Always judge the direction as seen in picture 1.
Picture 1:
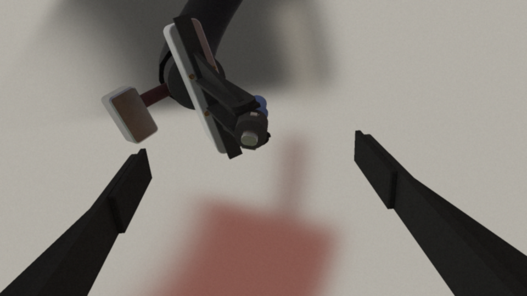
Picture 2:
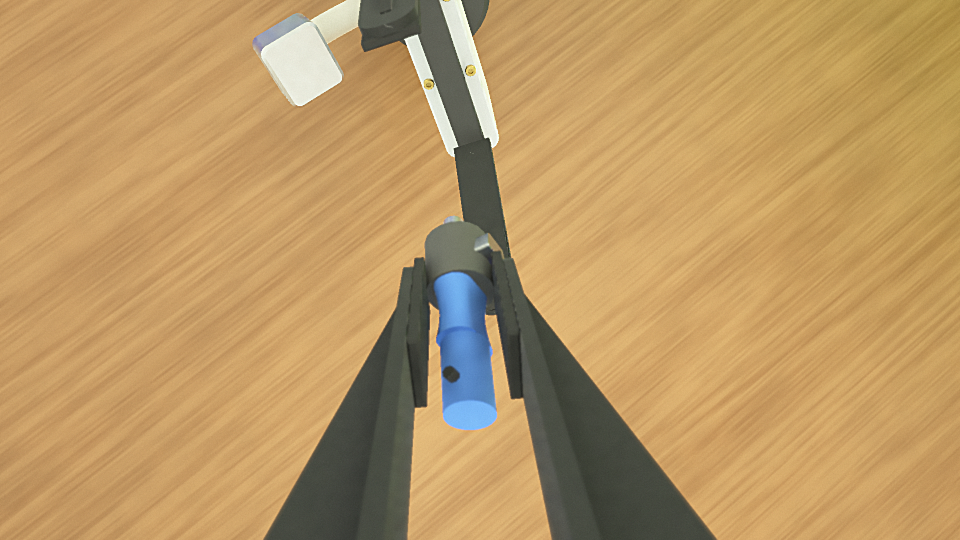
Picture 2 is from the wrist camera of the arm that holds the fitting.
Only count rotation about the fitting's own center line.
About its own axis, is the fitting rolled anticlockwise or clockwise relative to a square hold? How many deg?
26 degrees clockwise
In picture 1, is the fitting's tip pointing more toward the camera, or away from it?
Toward
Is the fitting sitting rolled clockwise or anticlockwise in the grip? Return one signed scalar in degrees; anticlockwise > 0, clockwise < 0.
-26
